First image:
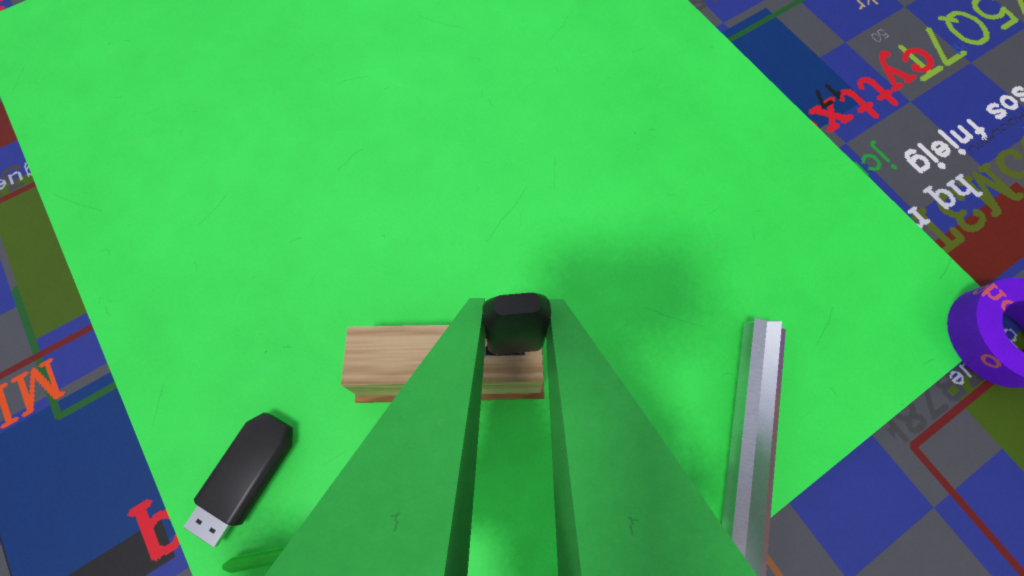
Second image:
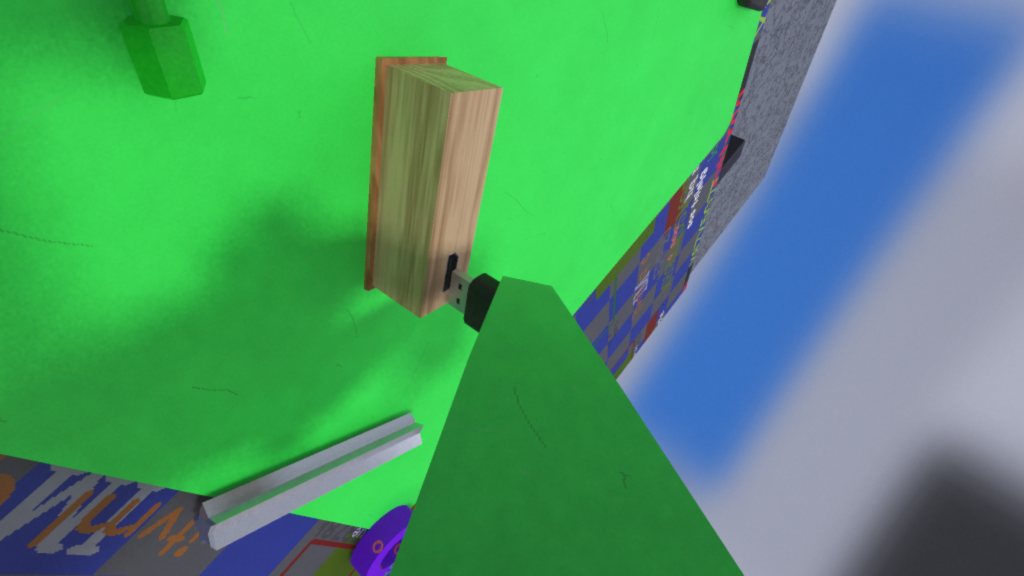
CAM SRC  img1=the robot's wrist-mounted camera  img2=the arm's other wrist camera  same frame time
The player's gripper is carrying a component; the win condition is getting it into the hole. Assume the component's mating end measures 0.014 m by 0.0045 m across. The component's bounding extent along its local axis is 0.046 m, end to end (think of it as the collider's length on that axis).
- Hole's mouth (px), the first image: (504, 348)
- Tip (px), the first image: (515, 347)
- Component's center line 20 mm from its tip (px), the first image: (515, 331)
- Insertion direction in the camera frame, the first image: [0.00, 0.38, 0.92]
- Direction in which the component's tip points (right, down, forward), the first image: [-0.01, 0.37, 0.93]
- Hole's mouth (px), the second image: (450, 271)
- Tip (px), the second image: (454, 284)
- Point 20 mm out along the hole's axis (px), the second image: (497, 300)
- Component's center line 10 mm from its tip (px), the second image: (476, 299)
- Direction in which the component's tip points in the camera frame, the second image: [-0.78, -0.48, 0.39]
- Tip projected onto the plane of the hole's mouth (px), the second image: (448, 281)
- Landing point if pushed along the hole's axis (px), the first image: (515, 349)

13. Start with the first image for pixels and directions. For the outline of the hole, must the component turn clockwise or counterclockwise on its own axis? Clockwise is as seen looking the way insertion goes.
Clockwise

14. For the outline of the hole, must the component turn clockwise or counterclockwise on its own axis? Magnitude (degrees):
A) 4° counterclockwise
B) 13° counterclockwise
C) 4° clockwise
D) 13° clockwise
C

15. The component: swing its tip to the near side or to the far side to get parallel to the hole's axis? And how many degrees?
Near side, 1°

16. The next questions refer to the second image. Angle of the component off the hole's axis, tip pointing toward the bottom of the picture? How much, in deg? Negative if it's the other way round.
-1

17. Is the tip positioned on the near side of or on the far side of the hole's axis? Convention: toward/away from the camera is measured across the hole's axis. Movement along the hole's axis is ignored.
Far side

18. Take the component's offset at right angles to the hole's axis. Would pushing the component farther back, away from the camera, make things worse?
Yes
